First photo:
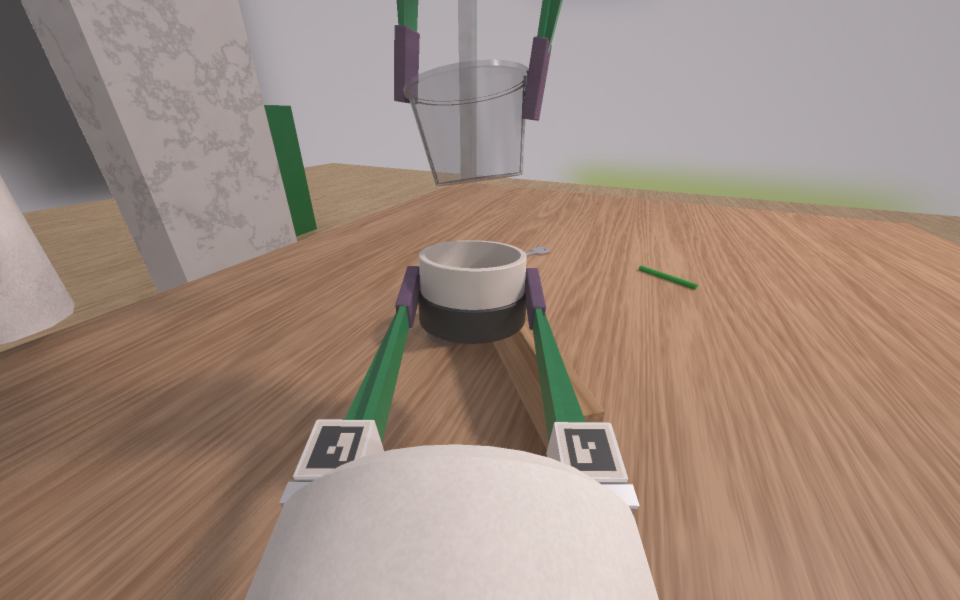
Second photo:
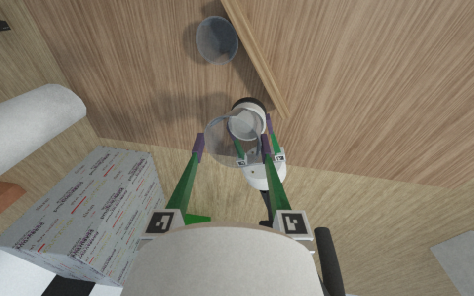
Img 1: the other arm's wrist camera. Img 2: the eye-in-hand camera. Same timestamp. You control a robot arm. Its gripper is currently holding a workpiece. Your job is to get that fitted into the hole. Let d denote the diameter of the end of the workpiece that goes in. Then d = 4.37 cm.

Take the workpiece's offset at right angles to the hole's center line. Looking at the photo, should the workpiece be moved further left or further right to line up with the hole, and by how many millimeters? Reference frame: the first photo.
Further left, 2.7 mm
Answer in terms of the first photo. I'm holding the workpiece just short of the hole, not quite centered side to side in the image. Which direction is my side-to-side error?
Rightward.
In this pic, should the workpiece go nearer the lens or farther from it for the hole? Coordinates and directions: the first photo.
Nearer
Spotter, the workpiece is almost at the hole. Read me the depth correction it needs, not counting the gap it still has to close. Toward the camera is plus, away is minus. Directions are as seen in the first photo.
+17.4 mm
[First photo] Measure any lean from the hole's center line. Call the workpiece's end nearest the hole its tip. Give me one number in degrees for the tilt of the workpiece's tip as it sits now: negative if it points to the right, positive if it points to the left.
-8°
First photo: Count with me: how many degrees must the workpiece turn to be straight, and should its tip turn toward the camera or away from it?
6 degrees, away from the camera.
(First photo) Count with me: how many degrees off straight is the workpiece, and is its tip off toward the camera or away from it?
6 degrees, toward the camera.
